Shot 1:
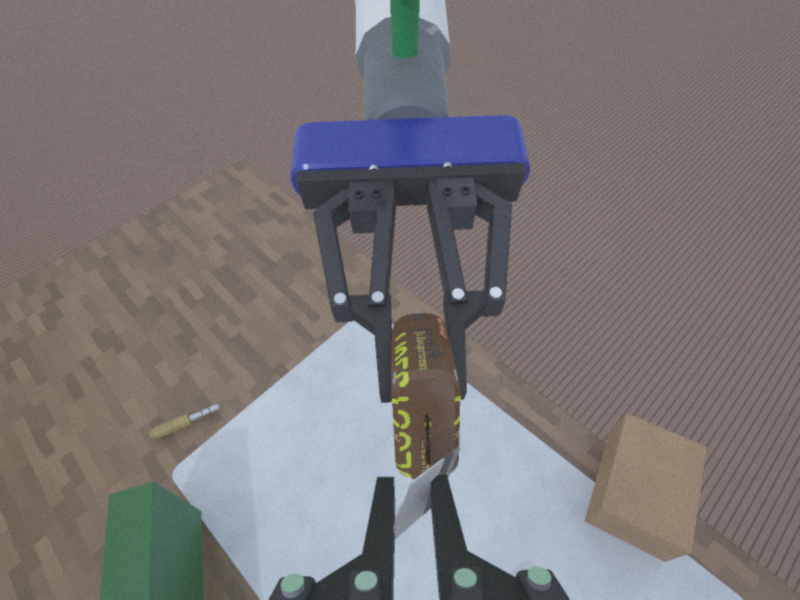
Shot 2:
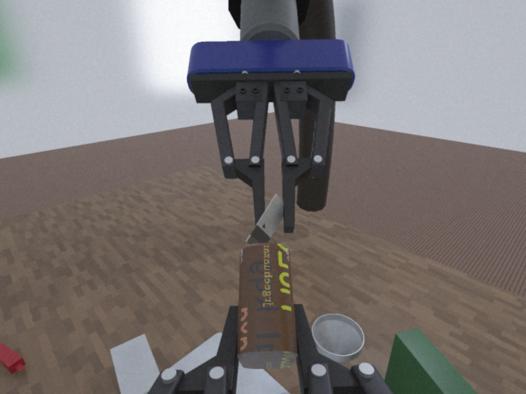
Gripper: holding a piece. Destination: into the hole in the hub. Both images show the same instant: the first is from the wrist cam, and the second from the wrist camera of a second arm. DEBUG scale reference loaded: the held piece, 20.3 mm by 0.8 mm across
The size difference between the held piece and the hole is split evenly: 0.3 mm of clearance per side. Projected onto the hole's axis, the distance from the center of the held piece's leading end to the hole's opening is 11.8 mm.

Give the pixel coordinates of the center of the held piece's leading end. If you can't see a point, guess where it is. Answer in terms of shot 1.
[448, 474]
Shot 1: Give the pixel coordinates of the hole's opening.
[427, 440]
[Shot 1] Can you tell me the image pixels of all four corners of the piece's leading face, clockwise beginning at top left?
[458, 446], [460, 448], [438, 501], [436, 499]
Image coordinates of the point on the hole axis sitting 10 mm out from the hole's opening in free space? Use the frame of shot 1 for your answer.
[430, 462]
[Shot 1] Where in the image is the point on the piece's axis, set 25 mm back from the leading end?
[404, 510]
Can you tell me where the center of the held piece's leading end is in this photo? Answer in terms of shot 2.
[253, 247]
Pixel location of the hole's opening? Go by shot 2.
[264, 266]
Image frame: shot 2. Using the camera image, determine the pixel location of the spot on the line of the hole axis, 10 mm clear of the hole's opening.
[264, 247]
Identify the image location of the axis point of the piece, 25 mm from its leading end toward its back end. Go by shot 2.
[278, 208]
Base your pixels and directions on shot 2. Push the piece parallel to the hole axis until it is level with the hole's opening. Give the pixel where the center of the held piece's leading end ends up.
[253, 269]
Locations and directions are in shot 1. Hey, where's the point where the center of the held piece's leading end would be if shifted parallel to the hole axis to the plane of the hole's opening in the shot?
[444, 447]
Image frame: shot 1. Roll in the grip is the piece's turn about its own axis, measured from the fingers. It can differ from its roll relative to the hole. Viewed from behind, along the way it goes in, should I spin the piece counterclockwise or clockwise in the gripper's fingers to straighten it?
counterclockwise
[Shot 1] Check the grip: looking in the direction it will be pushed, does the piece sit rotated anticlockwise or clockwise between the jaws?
It sits rotated clockwise between the jaws.
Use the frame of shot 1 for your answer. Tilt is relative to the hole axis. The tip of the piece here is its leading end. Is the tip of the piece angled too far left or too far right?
Too far right
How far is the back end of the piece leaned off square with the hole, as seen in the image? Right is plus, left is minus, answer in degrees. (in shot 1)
-31°
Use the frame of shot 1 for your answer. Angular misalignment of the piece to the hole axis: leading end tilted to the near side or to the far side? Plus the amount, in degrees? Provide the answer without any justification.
Far side, 24°
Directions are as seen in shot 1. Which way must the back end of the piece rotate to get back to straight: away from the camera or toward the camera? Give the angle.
Away from the camera, 24°
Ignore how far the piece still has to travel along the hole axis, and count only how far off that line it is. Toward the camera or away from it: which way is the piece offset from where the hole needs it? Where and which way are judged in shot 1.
Away
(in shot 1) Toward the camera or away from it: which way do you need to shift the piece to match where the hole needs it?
Toward
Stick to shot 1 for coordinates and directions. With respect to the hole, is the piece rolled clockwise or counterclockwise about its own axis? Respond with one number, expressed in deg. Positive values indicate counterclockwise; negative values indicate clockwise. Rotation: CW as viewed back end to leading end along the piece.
-17
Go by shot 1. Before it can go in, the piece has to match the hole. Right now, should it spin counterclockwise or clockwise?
counterclockwise
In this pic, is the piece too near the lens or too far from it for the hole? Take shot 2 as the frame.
Too far
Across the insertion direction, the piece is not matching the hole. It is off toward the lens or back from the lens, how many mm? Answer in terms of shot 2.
Back from the lens, 3.4 mm.
